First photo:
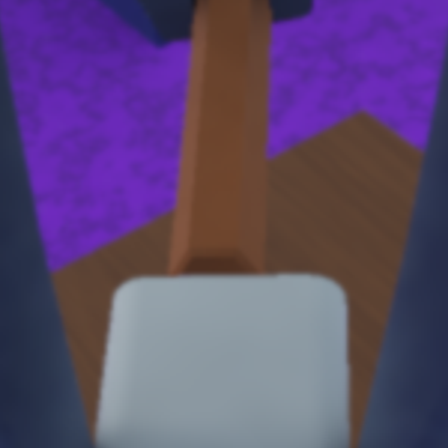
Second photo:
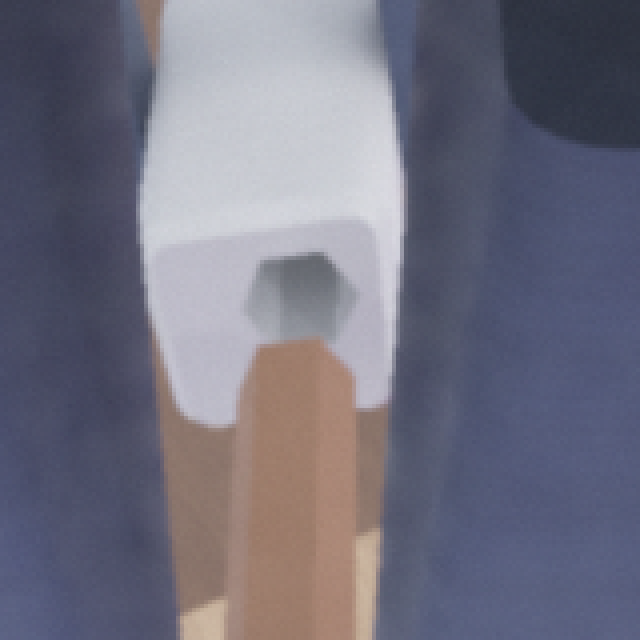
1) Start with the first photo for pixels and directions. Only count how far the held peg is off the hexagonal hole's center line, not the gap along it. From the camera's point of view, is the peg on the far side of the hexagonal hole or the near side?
The far side
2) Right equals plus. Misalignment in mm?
1 mm
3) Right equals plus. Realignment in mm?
-1 mm
